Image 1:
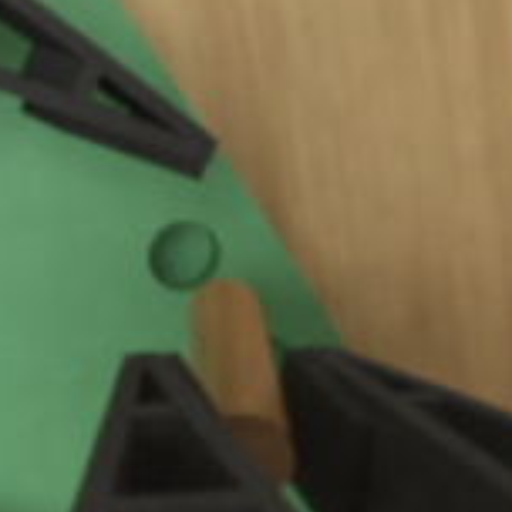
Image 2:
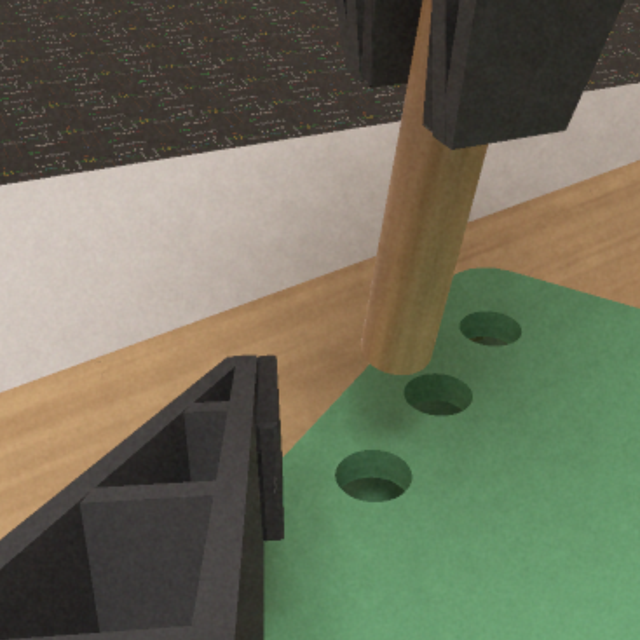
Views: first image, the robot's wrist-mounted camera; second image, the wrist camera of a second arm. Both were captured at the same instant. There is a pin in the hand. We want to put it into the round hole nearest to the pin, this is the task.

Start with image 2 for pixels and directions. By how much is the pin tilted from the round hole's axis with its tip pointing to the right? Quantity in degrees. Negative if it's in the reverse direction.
-6
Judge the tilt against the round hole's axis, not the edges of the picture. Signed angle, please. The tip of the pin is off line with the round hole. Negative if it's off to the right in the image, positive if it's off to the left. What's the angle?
6°
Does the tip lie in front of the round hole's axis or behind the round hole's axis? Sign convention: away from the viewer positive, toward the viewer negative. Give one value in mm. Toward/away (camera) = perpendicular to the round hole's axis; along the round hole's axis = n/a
2.4
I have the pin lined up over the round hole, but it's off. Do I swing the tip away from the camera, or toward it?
Toward the camera.
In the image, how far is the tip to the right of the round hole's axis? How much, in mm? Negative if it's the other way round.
2.5
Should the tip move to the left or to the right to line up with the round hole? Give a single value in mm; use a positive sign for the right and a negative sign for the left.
-2.5
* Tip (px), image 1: [223, 313]
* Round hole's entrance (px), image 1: [184, 256]
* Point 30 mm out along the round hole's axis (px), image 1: [228, 303]
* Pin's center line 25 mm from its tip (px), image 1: [230, 367]
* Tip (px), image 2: [396, 348]
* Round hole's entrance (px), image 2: [373, 475]
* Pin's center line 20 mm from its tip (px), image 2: [419, 245]
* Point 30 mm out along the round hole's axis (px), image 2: [381, 322]
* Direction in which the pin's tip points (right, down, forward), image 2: [-0.15, 0.64, 0.75]
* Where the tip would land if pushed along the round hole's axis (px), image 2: [389, 466]
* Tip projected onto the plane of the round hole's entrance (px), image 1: [188, 275]
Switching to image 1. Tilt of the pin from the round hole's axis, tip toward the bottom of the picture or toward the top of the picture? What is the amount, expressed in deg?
1 degree up
